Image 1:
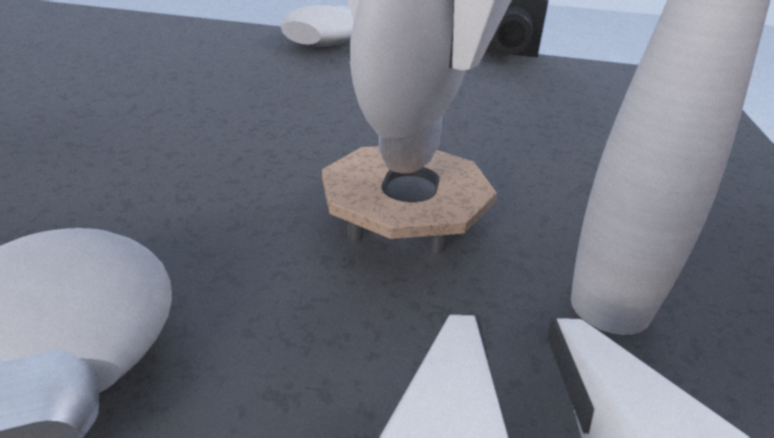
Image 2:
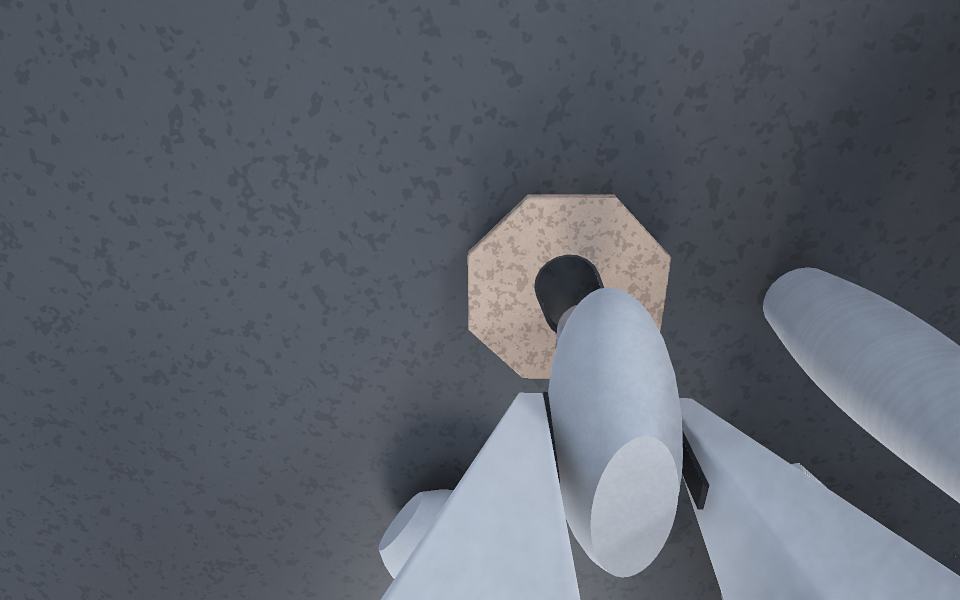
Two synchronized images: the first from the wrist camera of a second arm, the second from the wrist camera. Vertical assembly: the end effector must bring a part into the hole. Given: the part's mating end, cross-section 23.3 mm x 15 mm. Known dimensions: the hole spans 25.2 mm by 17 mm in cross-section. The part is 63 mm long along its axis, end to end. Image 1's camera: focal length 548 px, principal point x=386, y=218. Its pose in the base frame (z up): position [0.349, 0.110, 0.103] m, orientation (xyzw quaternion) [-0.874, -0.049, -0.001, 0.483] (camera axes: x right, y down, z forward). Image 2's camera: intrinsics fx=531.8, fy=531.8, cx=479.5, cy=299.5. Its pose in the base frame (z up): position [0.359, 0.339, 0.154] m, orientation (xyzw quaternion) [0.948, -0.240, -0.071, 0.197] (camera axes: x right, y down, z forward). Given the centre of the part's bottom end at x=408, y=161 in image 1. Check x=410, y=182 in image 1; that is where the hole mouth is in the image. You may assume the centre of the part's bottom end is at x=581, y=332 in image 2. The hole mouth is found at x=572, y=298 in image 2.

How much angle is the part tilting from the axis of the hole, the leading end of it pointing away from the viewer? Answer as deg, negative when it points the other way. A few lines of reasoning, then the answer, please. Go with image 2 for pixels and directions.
If it were straight, the part would be seen about 29° from end-on
It's seen about 29° from end-on
Its back end leans 29 - 29 = 0°
=> 0

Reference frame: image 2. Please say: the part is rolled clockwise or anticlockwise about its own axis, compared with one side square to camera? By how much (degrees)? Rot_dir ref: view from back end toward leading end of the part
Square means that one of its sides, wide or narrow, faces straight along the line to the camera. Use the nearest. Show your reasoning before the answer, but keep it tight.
Across its leading end, its midline runs from x=560, y=332 to x=602, y=333
Square to the camera, that would run from x=561, y=338 to x=601, y=327
So it's rolled about 19° clockwise
=> 19 deg clockwise

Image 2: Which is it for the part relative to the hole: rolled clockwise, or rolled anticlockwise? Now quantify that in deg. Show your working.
Across its leading end, its midline runs from x=560, y=332 to x=602, y=333
Matched to the hole, that would run from x=562, y=339 to x=601, y=325
So it's rolled about 24° clockwise
=> 24 deg clockwise

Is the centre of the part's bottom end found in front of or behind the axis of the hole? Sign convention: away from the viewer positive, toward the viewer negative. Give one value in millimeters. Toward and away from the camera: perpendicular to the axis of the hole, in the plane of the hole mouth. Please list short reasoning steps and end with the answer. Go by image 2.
Image 2: leading end at x=581, y=332, hole at x=572, y=298
Image 1: leading end at x=408, y=161, hole at x=410, y=182
Let g be the gap along the axis, d the offset away from image 2's camera, and s the offset to the right in image 2
s ≈ -0.2 mm
In image 2 it looks 9.7 mm out along the axis: 0.42 g + 0.91 d = 9.7
In image 1 it looks 6.7 mm out along the axis: 0.88 g - 0.47 d - 0.09 s = 6.7
Solving: g = 10.7 mm, d = 5.7 mm
=> +5.7

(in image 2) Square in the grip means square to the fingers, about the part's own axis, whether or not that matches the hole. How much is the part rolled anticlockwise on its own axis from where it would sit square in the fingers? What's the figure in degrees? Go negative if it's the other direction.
0

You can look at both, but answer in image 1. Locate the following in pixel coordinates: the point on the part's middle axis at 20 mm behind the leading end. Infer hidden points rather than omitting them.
x=412, y=102

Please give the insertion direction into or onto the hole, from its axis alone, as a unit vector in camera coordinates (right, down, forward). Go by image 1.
[-0.05, 0.84, 0.53]

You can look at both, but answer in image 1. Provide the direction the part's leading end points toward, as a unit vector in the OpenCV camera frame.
[-0.05, 0.84, 0.54]

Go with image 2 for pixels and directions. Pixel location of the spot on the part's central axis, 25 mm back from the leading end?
x=596, y=383

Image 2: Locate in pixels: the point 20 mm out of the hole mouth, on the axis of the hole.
x=581, y=330

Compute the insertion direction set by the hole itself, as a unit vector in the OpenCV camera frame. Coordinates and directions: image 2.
[0.04, -0.41, 0.91]

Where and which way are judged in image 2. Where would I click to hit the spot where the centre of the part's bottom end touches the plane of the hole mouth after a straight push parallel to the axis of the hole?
x=576, y=315

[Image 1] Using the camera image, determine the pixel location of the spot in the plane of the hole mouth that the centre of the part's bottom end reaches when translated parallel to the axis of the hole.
x=406, y=190
